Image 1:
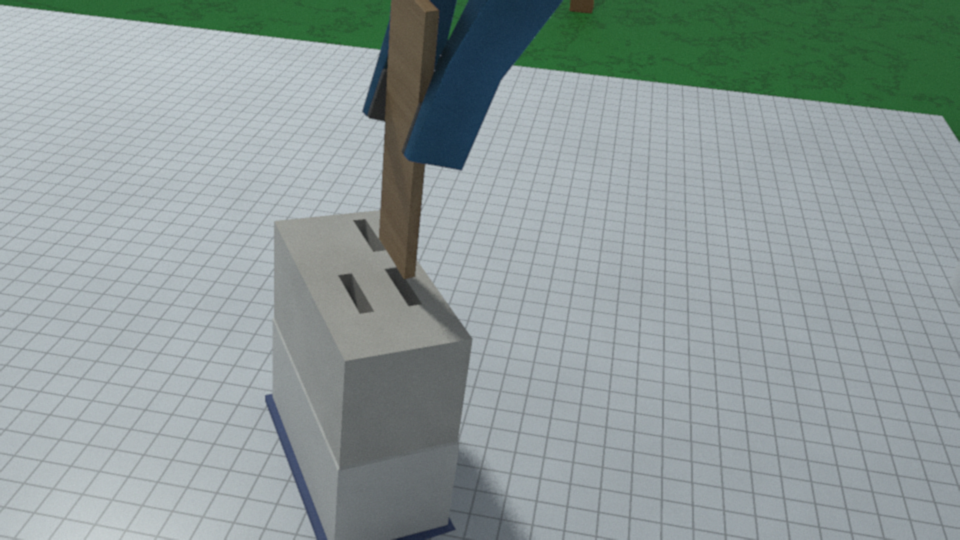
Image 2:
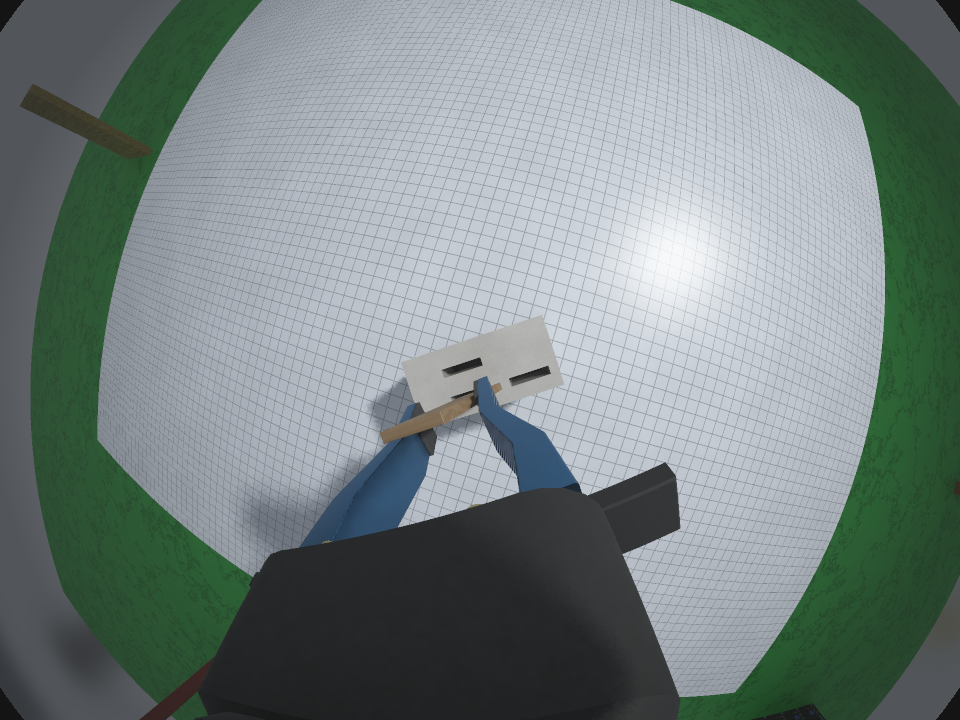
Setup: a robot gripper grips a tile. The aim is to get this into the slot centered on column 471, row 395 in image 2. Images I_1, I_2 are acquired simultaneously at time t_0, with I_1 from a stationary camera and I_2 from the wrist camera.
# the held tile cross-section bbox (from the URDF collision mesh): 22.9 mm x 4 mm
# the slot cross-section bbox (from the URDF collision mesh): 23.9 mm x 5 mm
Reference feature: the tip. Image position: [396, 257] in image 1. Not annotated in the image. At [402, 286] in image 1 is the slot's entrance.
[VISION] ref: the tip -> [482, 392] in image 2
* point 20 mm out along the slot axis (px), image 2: [466, 400]
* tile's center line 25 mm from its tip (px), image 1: [400, 198]
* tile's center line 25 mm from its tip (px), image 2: [470, 398]
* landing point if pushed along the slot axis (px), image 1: [395, 274]
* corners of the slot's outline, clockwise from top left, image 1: [384, 268], [397, 267], [422, 304], [408, 306]
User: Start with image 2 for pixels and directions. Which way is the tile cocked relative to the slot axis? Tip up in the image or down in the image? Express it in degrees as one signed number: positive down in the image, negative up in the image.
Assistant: 1.2
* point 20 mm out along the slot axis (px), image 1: [407, 235]
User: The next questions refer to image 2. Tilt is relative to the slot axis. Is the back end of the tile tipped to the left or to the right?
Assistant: left
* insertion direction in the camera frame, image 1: [-0.12, 0.85, 0.52]
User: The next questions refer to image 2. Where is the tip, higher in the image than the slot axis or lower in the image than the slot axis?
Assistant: higher
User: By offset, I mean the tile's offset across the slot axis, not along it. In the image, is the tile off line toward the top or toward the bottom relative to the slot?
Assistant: Toward the top
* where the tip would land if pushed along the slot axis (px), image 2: [483, 391]
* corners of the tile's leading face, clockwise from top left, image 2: [462, 396], [499, 382], [502, 389], [465, 402]
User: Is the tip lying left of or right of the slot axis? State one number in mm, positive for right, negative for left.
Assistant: 7.1
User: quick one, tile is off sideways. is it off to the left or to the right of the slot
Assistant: to the right
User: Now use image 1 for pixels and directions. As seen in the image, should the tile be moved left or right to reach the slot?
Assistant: Right
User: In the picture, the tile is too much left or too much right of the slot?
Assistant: Too much left
